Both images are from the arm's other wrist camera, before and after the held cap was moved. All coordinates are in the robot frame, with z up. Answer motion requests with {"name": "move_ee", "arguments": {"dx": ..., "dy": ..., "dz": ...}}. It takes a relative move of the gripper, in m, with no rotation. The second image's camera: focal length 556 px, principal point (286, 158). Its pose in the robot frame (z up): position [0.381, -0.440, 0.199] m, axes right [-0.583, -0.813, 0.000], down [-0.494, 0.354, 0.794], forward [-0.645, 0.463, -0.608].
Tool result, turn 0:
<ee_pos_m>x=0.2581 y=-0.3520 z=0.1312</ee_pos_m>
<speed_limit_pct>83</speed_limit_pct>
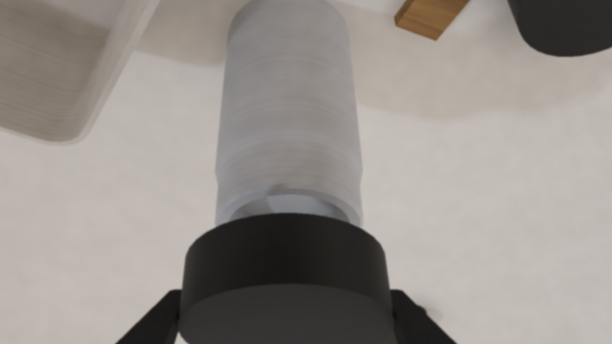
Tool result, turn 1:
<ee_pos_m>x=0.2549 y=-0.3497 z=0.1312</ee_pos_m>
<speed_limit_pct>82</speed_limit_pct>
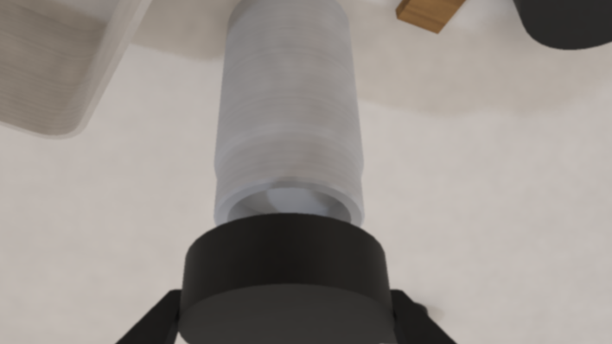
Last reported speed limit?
82%

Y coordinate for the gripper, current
-0.3497 m

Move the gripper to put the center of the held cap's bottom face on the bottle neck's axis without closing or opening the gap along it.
{"name": "move_ee", "arguments": {"dx": -0.0156, "dy": 0.0097, "dz": 0.0000}}

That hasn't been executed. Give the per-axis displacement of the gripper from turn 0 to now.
x=-0.0032 y=0.0023 z=0.0000
